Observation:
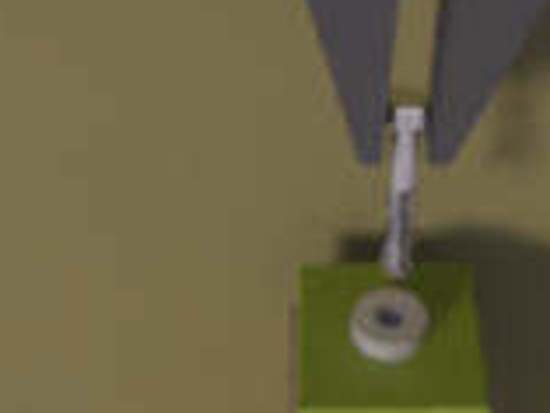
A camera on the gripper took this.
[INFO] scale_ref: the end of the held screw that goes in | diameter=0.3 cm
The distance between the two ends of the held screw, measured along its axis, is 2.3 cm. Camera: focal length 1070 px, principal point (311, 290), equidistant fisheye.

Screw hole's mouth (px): (389, 316)
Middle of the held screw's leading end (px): (396, 267)
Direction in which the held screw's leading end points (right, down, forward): [0.00, 0.73, 0.69]
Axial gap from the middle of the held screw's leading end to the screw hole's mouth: 11.7 mm
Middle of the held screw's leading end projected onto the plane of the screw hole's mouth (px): (391, 333)
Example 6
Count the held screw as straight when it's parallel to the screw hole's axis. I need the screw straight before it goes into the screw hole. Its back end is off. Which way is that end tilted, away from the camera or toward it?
Away from the camera.
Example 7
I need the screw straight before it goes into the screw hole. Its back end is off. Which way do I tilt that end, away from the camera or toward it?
Toward the camera.
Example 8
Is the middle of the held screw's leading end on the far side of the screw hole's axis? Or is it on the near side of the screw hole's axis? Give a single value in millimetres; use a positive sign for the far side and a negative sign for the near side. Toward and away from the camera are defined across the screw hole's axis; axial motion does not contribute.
-2.7
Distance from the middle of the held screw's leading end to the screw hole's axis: 2.7 mm
